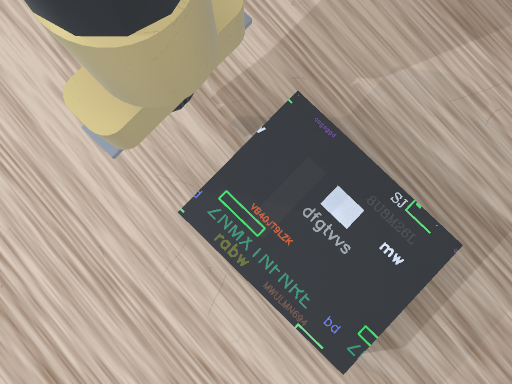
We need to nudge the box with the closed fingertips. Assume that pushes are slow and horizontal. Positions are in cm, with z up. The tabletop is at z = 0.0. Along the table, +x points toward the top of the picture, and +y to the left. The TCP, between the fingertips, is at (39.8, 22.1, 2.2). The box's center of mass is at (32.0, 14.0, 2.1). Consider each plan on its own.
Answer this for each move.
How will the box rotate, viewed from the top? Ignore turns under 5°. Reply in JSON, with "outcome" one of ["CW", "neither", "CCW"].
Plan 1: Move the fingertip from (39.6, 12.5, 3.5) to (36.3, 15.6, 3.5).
{"outcome": "CCW"}
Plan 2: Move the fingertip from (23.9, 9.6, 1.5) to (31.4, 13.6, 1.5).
{"outcome": "neither"}
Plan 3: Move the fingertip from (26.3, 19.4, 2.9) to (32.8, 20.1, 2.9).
{"outcome": "CW"}
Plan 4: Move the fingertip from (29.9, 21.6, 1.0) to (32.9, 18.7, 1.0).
{"outcome": "CW"}
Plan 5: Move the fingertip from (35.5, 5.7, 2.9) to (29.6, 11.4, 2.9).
{"outcome": "CW"}
